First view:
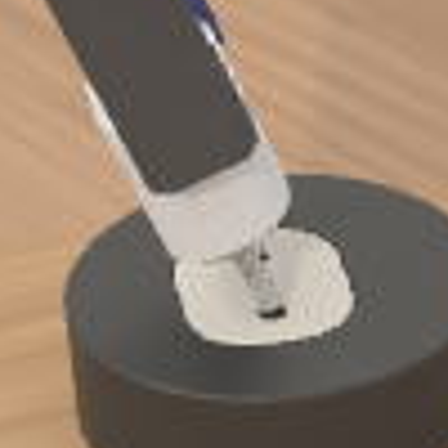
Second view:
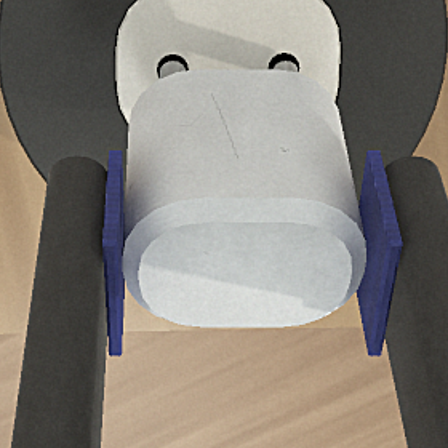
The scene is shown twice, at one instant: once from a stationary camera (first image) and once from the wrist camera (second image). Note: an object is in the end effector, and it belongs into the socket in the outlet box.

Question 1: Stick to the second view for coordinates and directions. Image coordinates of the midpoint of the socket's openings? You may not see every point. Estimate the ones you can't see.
(228, 69)
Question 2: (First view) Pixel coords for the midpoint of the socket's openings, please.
(263, 284)
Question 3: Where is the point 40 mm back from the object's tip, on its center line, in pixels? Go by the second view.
(241, 229)
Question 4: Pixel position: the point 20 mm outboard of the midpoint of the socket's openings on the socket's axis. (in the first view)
(255, 189)
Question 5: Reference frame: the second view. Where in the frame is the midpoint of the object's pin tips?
(228, 70)
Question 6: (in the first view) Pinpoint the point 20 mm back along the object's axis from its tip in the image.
(217, 194)
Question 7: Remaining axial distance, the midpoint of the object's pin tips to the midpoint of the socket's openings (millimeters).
1.0 mm
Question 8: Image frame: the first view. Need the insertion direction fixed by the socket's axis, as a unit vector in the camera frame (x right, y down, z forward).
[0.03, 0.81, 0.59]
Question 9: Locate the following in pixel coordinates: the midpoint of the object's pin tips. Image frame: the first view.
(263, 279)
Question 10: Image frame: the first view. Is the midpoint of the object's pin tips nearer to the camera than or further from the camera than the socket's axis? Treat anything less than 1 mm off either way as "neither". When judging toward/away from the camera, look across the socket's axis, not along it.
neither
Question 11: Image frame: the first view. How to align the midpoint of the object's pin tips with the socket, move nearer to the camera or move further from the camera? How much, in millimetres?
0.0 mm
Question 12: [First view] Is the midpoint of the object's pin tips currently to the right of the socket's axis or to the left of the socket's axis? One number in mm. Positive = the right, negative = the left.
0.0
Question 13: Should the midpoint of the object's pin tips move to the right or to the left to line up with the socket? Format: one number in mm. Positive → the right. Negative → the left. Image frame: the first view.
0.0
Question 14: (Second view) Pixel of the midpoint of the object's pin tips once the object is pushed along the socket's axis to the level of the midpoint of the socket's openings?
(228, 68)
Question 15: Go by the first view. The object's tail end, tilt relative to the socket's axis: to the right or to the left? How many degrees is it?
Left, 20°
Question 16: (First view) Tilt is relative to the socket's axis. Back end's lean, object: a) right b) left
b
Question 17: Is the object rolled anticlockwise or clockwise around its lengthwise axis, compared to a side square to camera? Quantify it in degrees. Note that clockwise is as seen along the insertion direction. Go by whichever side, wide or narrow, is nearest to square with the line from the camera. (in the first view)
Clockwise, 5°
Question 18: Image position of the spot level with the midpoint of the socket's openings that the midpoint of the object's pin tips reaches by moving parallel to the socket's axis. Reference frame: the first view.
(263, 284)
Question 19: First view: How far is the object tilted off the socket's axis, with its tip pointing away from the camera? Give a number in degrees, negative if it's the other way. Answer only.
+1
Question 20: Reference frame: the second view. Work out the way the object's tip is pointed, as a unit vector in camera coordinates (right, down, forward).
[0.00, -0.63, 0.77]
